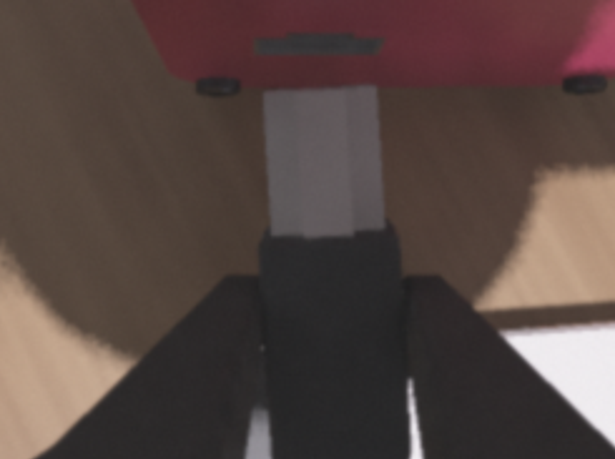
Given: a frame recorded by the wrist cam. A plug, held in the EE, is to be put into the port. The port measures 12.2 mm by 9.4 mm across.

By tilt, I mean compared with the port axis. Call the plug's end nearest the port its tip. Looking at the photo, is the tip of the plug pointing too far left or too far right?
It's pointing too far left.
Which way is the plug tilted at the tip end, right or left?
Left
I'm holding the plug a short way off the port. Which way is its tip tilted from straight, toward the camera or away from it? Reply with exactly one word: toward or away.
toward
